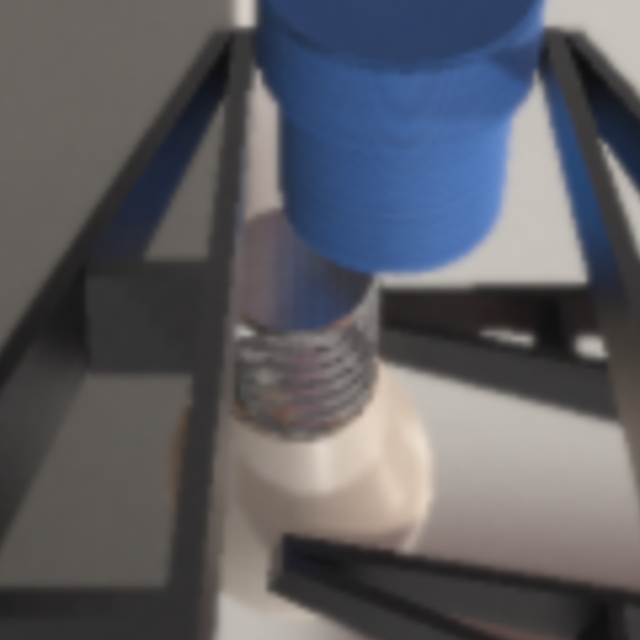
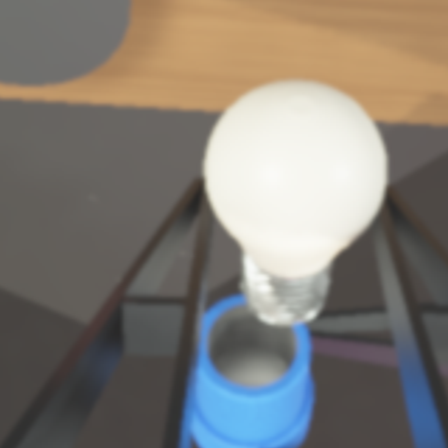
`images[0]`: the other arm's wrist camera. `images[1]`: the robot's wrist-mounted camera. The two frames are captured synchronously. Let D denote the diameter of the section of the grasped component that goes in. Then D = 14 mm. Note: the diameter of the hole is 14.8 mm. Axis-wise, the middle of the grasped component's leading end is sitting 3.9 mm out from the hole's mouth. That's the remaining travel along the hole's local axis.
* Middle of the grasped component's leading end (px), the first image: [297, 266]
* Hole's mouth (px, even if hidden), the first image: [390, 186]
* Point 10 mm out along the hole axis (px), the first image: [387, 265]
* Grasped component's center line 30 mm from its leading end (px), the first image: [299, 474]
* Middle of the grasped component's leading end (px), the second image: [284, 289]
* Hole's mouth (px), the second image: [251, 343]
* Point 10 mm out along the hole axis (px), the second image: [253, 309]
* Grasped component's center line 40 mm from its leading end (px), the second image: [300, 113]
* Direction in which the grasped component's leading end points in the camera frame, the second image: [-0.02, 0.72, 0.69]
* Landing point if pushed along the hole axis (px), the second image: [282, 302]
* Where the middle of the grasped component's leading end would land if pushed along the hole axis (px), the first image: [297, 234]

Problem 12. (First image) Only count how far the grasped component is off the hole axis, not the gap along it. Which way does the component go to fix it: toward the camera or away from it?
Away from the camera, 5.2 mm.

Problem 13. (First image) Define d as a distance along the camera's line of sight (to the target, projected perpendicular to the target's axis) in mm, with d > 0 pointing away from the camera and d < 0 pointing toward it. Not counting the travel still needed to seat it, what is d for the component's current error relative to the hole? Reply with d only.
-5.2

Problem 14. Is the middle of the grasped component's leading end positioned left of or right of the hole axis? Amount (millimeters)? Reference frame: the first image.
Left, 7.6 mm

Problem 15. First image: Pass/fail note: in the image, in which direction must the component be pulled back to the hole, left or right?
Right

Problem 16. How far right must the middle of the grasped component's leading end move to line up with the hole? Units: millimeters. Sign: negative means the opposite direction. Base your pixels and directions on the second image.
-4.6

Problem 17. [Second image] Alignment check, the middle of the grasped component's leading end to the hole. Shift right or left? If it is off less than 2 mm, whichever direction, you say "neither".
Left

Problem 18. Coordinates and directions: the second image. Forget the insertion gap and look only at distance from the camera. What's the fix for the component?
Move it toward the camera.
